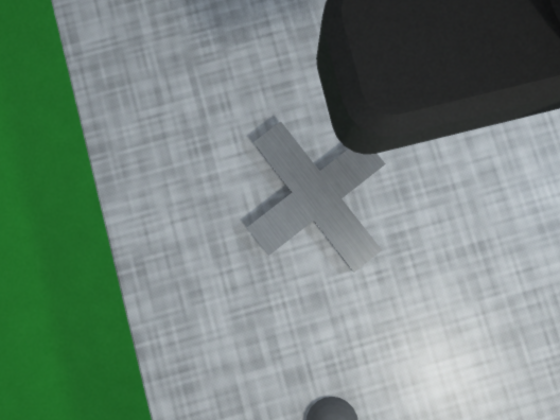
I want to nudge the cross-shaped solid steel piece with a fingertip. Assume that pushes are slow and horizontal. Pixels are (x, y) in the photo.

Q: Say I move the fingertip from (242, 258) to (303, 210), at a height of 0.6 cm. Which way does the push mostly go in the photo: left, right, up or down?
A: right

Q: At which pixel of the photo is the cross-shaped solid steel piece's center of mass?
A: (316, 195)

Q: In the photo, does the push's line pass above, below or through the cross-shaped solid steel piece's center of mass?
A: Through it

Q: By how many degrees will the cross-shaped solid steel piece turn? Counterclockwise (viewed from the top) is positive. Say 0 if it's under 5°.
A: 0
